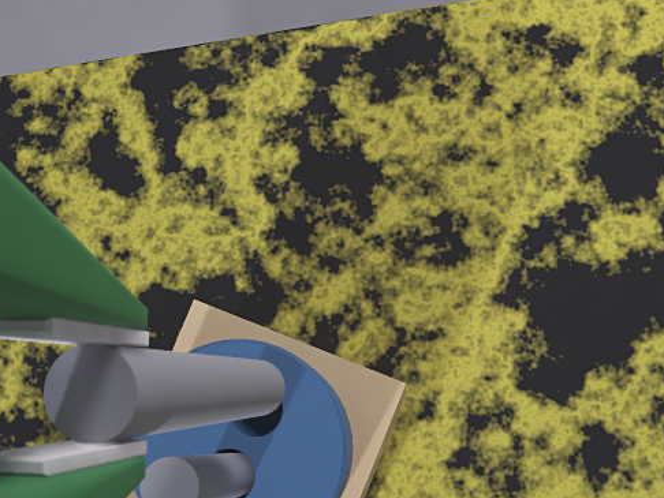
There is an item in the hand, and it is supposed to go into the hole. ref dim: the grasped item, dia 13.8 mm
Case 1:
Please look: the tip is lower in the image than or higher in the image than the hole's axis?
higher
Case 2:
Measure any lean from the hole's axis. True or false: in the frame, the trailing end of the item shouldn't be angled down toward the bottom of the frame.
True
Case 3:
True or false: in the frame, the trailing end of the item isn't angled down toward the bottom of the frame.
False
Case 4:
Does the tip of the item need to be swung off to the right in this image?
No.
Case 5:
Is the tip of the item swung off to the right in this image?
Yes.
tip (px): (257, 387)
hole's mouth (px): (255, 409)
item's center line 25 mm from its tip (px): (224, 389)
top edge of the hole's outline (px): (256, 382)
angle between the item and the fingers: 0°
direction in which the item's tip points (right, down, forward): [0.17, 0.02, 0.98]
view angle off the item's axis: 16°
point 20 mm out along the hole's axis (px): (241, 406)
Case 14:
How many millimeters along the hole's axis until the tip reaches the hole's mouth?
Can't tell exactly when looking along the axis: probably 34 to 58 mm. A look from the side would settle it.
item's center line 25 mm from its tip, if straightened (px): (233, 379)
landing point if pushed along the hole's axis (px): (286, 398)
